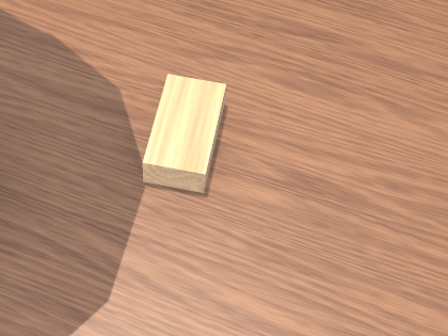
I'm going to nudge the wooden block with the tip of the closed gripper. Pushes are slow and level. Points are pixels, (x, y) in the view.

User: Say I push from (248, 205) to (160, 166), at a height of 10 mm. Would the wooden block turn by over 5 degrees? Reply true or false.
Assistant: true
